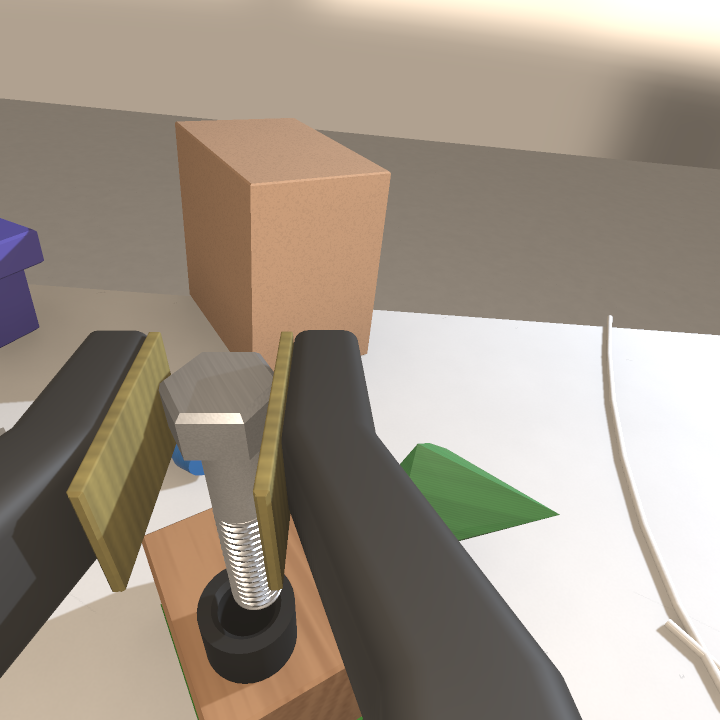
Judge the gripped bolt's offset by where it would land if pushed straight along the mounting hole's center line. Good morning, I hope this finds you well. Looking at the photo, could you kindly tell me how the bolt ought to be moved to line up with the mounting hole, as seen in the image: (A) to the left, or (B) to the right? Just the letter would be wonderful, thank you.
A
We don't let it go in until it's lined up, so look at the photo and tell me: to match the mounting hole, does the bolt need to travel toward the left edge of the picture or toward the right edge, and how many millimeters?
Toward the left edge, 2.6 mm
